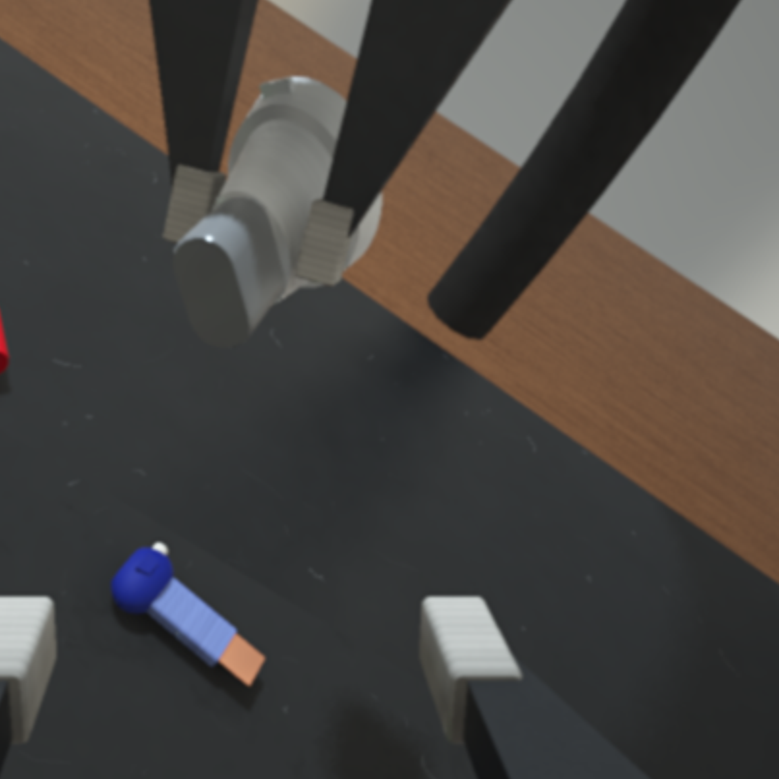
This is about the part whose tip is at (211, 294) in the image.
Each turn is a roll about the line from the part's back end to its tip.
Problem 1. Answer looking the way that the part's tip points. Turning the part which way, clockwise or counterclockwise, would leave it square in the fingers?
counterclockwise
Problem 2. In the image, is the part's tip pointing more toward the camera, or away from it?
toward
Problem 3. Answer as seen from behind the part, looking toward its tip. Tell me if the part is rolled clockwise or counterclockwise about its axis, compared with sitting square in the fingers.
clockwise
